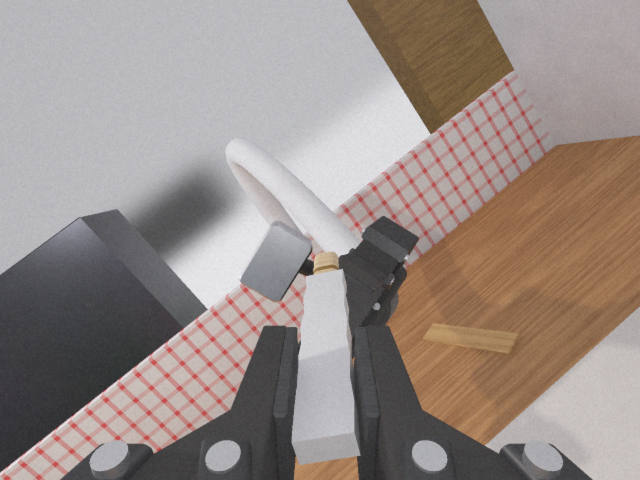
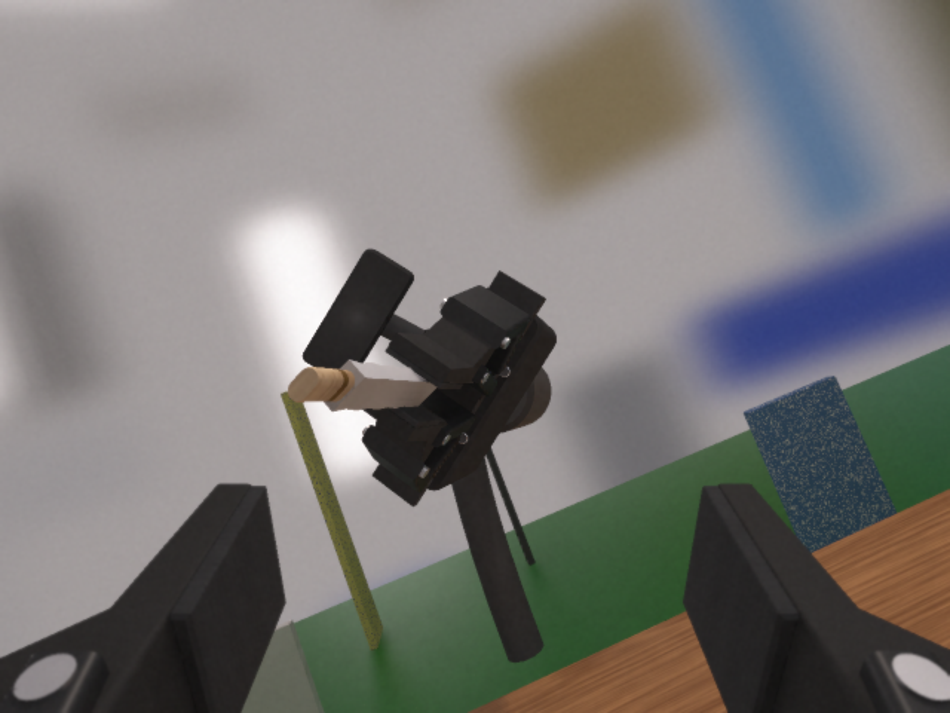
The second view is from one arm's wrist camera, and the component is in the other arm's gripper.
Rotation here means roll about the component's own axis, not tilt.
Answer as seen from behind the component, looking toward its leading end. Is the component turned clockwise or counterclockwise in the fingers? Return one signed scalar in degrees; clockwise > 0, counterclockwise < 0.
-13

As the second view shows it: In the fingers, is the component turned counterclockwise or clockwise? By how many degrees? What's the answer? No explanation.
clockwise, 13 deg

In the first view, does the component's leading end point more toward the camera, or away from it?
away
